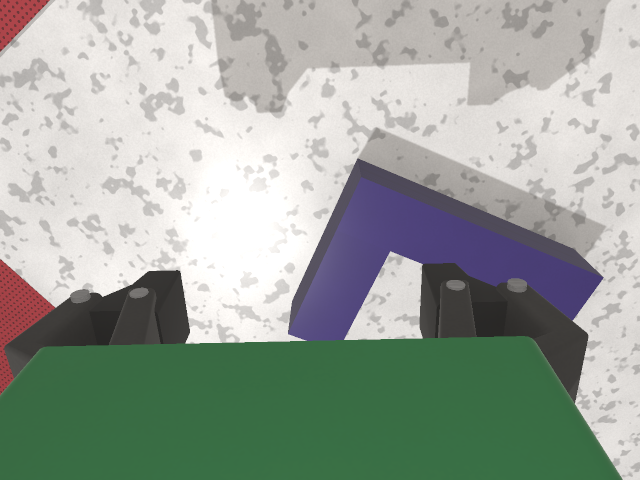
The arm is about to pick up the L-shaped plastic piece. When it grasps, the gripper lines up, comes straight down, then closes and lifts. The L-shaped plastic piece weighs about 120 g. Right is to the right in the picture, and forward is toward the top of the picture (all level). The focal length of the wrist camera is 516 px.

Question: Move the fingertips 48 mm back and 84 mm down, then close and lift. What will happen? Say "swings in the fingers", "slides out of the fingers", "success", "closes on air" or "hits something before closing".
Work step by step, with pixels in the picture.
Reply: Open fingertips: (240, 300) and (384, 297)
Their height above the table: 18 mm
Way in: clear.
The fingers overlap it by 12 mm from their tips.
Width at the pads: 38 mm
Once gripped, the pads press on it head-on.
Weight: about 120 g
Center of mass: (421, 253), 49 mm horizontally from the middle of where it's gripped
The pads can hold that.
Answer: success

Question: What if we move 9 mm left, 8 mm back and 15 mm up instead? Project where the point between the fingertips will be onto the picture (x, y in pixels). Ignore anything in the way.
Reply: (268, 352)

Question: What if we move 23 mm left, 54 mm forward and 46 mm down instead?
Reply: (237, 89)
